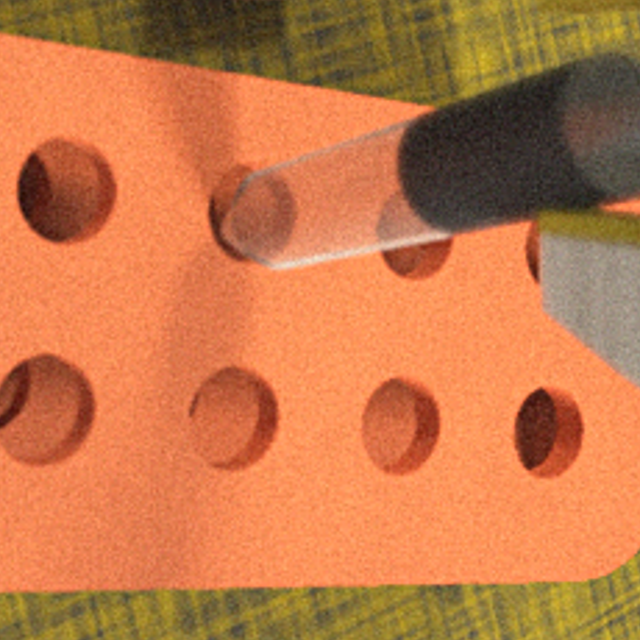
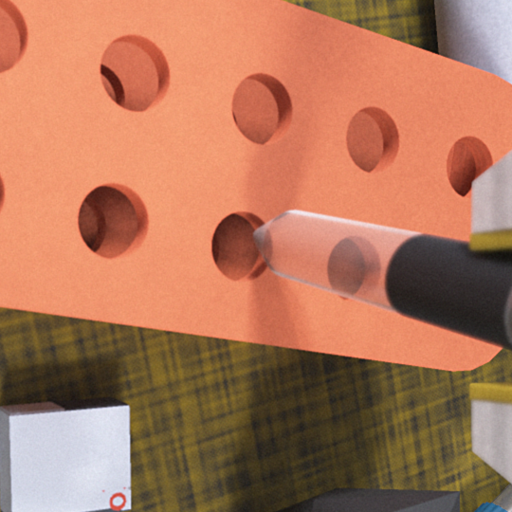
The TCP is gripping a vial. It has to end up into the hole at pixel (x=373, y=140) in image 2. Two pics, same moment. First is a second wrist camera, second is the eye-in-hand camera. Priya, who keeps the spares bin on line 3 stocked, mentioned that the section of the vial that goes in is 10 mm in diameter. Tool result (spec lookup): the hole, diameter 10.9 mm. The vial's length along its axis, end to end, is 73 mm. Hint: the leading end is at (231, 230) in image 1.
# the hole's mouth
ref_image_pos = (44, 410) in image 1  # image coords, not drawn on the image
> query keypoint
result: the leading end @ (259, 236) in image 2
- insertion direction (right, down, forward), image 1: [-0.40, 0.05, 0.91]
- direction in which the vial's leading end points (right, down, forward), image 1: [-0.37, 0.22, 0.90]
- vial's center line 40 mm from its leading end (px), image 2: (444, 282)
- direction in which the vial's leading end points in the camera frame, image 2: [-0.42, -0.22, 0.88]
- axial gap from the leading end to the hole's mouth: 0.4 mm
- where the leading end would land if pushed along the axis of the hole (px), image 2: (258, 236)
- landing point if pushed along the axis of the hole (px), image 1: (230, 230)

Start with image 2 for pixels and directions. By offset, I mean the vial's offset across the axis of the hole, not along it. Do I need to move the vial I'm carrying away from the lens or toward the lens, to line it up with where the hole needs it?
I need to move it away from the lens.

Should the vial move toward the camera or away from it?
away

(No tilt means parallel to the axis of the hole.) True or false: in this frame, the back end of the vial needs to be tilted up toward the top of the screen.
True

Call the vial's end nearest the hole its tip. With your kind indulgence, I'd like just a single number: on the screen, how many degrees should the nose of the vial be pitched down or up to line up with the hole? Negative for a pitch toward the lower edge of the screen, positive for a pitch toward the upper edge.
-9°
